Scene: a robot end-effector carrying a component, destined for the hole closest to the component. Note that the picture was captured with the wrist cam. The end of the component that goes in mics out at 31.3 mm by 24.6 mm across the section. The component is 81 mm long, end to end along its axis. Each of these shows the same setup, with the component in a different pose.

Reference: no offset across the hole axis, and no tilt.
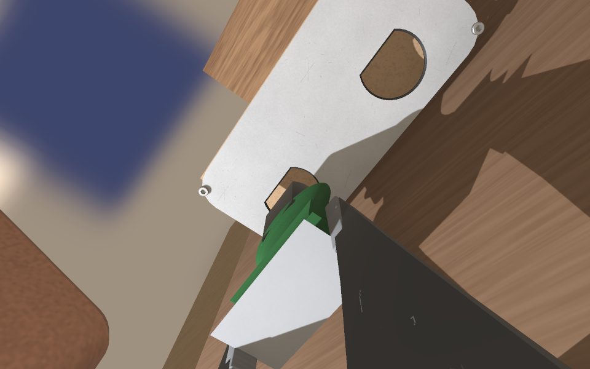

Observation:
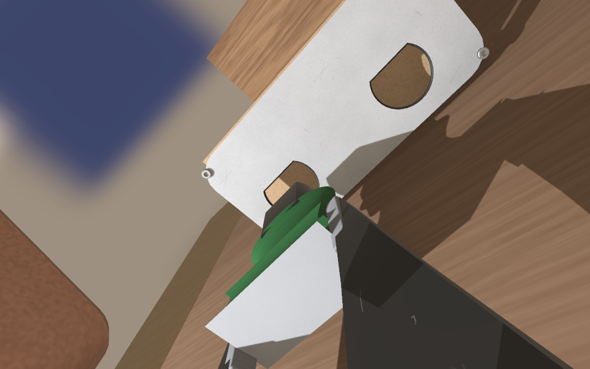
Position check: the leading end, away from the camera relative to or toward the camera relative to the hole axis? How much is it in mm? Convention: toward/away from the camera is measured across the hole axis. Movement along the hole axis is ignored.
0.8 mm away
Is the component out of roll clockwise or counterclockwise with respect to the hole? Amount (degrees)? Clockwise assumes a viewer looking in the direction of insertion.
0°
